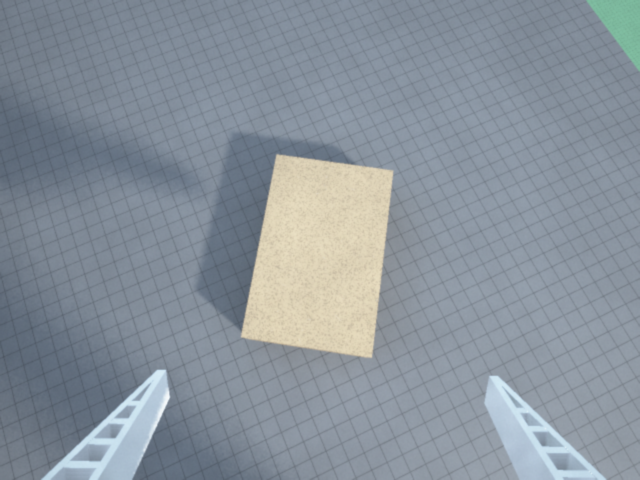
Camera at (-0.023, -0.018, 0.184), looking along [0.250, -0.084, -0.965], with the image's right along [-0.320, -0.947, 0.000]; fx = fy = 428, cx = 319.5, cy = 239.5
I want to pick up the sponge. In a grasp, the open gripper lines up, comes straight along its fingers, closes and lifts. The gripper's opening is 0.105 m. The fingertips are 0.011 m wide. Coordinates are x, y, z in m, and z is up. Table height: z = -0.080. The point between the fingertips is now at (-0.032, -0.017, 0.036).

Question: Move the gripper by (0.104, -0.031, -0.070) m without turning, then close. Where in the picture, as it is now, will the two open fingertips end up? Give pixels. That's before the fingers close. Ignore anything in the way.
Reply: (222, 170) and (411, 173)

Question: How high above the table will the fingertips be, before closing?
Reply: 0.046 m

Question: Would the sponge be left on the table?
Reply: Yes.
